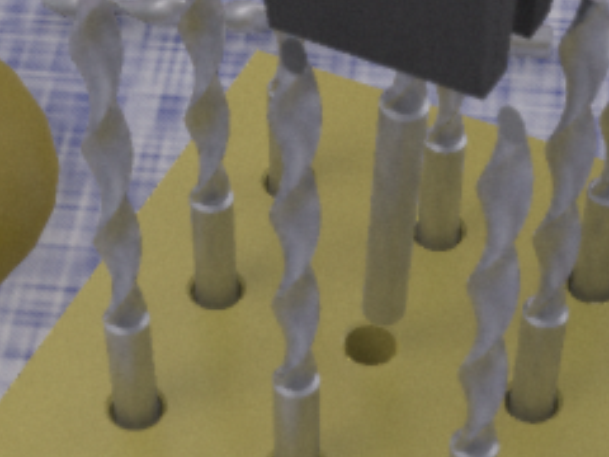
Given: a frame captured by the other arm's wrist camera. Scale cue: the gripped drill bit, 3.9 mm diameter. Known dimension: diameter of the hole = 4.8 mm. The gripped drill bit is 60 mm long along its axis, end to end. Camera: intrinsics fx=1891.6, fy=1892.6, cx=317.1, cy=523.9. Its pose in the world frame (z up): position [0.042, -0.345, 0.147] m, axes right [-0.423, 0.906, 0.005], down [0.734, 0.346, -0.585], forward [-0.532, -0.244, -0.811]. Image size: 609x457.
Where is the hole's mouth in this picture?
(370, 342)

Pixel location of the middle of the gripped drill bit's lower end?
(383, 310)

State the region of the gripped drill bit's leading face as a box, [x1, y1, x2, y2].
[361, 293, 405, 328]

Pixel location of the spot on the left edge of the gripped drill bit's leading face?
(361, 309)

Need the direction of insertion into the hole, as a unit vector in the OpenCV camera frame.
[-0.01, 0.58, 0.81]

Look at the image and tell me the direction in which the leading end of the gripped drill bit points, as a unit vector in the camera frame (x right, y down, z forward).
[-0.03, 0.50, 0.87]

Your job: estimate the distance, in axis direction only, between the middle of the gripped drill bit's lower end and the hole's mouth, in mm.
4.8 mm

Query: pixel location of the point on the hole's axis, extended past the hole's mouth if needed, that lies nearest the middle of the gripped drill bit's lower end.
(372, 306)

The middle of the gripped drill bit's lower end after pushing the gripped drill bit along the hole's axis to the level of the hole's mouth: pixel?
(381, 346)

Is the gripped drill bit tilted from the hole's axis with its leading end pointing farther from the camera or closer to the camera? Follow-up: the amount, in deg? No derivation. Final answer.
farther, 6 degrees

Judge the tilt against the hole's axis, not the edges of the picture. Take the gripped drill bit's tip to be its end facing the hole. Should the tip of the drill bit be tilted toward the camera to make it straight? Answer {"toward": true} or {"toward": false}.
{"toward": true}

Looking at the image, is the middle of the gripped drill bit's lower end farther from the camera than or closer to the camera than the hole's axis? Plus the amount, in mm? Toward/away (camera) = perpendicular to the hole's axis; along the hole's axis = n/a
closer, 0.4 mm

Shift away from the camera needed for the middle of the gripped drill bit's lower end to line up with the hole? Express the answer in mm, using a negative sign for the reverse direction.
0.4

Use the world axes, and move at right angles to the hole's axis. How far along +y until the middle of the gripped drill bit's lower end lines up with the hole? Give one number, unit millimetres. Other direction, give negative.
-1.1

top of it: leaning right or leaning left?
right

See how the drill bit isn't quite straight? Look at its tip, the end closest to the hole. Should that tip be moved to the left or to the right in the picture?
Right

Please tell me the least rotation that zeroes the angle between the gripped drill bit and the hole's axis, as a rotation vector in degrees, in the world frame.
[4, -5, 0]

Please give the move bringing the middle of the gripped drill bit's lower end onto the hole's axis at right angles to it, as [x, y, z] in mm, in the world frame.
[0.0, -1.1, 0.0]

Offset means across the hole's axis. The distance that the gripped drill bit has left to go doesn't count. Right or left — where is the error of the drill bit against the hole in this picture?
Right

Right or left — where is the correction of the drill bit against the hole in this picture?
Left
